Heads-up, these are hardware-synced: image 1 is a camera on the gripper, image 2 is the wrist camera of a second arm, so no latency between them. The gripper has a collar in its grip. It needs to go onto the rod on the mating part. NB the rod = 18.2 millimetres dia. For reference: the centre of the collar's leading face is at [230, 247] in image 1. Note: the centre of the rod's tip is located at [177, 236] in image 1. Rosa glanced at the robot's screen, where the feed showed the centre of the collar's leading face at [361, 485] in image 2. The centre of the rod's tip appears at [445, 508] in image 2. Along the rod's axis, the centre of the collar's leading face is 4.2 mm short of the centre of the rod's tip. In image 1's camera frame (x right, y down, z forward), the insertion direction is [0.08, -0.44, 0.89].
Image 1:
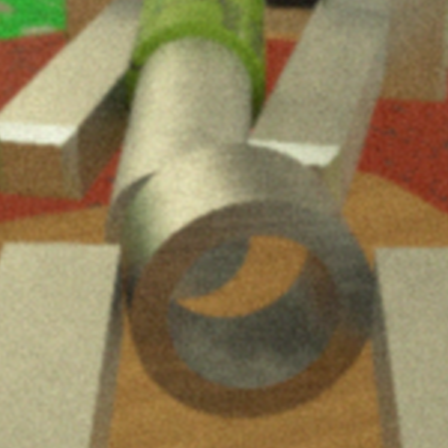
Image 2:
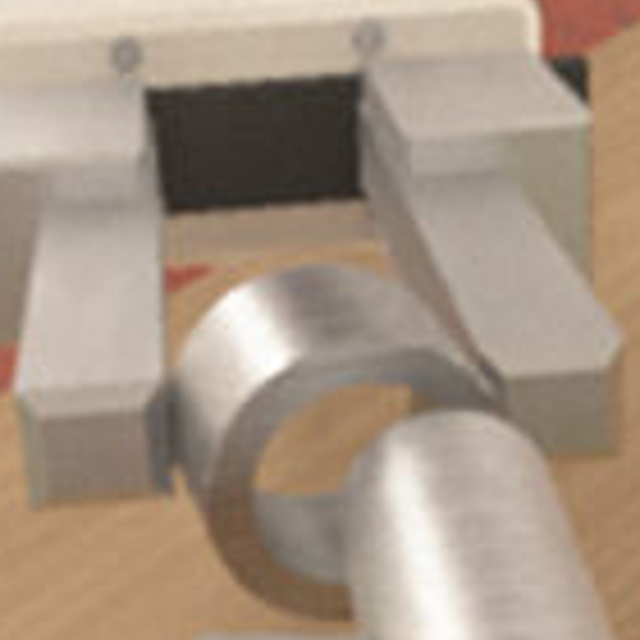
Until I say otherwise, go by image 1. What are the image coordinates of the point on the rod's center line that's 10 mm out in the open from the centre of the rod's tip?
[172, 273]
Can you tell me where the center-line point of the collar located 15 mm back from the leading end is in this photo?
[251, 307]
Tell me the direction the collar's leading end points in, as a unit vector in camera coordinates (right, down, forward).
[-0.10, -0.43, 0.90]
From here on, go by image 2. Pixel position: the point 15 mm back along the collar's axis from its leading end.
[315, 411]
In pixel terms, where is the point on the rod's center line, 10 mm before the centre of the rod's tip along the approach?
[429, 453]
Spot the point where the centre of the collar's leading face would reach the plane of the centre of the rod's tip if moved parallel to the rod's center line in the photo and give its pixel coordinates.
[367, 509]
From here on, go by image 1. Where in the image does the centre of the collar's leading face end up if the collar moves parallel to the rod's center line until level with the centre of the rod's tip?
[230, 232]
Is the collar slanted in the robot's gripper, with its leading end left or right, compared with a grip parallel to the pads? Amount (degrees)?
Left, 10.1 deg
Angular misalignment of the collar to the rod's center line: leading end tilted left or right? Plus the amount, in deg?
Left, 10.1 deg
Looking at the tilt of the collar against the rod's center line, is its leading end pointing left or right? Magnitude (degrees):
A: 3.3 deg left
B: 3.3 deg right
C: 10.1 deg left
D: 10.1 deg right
C
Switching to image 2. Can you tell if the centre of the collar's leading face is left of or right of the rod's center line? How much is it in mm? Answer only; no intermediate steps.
Left, 6.4 mm
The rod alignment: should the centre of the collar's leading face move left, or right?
Right
